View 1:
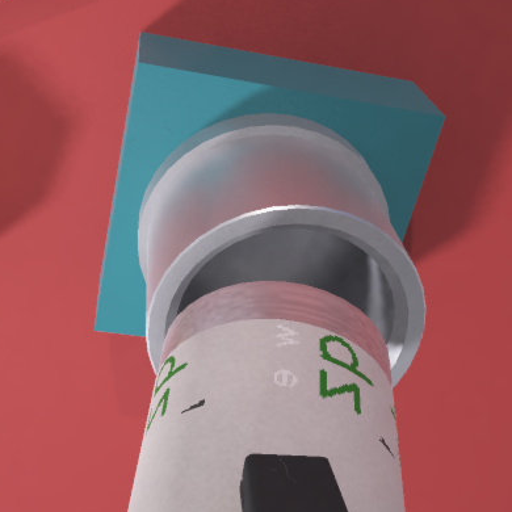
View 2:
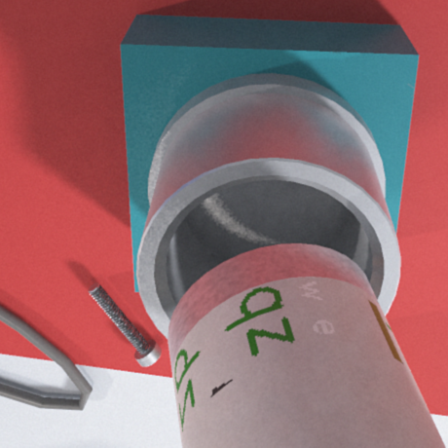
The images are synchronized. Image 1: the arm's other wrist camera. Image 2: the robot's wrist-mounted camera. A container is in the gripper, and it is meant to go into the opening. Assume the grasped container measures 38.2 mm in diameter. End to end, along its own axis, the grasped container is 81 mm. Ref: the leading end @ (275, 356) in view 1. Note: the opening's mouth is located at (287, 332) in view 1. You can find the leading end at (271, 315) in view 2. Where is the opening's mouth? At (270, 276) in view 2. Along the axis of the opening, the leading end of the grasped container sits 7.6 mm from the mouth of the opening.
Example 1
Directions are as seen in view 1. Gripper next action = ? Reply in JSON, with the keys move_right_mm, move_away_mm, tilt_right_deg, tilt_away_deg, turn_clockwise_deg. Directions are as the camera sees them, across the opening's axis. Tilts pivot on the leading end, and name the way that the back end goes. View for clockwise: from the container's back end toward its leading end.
{"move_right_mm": 3.1, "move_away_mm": 1.3, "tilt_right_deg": 12, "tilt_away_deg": -8, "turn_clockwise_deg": 0}
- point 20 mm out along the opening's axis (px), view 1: (306, 407)
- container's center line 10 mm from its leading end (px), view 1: (272, 403)
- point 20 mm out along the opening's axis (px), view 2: (272, 346)
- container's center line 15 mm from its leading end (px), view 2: (290, 380)
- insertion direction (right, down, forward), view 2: [-0.08, -0.44, 0.89]
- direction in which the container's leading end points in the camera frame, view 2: [-0.27, -0.55, 0.79]
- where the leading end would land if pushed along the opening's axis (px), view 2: (270, 291)
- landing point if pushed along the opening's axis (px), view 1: (269, 330)
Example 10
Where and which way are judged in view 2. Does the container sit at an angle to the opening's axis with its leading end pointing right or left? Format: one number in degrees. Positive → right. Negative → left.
-11
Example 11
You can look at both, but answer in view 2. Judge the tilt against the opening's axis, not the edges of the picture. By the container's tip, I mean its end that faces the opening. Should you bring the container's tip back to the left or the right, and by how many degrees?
The right, 11°
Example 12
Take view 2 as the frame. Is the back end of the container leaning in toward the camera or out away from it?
away
